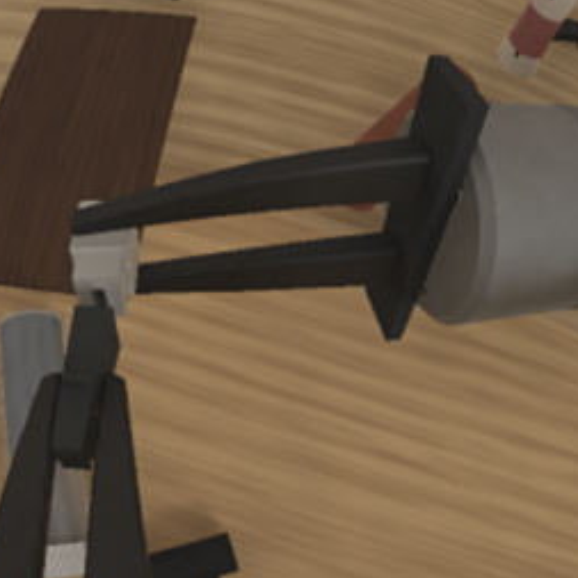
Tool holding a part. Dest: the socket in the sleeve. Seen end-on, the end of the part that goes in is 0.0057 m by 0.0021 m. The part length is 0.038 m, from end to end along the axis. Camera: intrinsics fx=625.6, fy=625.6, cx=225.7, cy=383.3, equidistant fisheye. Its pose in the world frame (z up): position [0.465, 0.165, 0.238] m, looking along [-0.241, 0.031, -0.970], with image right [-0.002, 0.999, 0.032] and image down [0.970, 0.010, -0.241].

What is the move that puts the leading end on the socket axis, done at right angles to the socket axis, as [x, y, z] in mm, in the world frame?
[-0.2, -1.0, 0.7]

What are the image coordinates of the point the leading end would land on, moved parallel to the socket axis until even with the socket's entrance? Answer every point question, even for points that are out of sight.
[104, 299]

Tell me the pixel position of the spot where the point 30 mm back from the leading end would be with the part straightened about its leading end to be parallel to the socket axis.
[89, 418]

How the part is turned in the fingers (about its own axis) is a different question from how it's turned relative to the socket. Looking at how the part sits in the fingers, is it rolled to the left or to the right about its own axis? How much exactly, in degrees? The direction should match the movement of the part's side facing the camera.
Hard to tell from this view: somewhere between 7.0° left and 29.0° right. I'd look again from closer, or from another side.

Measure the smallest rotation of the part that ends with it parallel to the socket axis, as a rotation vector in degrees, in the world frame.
[-1, -3, 5]

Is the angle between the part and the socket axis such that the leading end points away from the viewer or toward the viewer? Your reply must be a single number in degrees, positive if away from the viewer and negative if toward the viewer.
-4.0

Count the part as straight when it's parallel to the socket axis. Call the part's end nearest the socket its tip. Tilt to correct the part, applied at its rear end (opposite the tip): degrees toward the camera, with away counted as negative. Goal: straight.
4.0°

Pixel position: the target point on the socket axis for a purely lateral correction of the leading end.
[99, 301]

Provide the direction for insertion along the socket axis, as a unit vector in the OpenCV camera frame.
[-0.01, -0.85, 0.52]

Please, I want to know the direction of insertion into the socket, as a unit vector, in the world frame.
[-0.95, 0.00, -0.30]

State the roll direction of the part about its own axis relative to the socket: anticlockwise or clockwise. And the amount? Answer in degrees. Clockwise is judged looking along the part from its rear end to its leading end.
Hard to tell from this view: somewhere between 26.0° clockwise and 9.0° anticlockwise. A closer look or another angle would help.

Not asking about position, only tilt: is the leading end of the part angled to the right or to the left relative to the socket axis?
right

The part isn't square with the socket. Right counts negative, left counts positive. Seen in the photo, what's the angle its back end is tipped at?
4.1°

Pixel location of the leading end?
[103, 303]

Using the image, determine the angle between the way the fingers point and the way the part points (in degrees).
5.8°

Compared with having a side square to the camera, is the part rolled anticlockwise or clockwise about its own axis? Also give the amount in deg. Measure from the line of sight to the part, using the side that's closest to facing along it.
Hard to tell from this view: probably between 9.0° clockwise and 26.0° anticlockwise. I'd look again from closer, or from another side.

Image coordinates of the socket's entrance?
[99, 297]
